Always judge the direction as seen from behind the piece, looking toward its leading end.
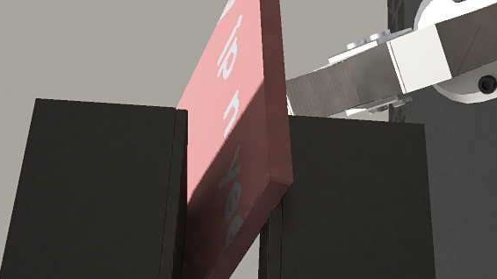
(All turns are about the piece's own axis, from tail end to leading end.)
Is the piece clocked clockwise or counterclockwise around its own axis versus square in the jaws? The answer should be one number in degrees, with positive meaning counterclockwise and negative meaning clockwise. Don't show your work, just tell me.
-19

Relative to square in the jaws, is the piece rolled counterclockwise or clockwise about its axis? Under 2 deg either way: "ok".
clockwise
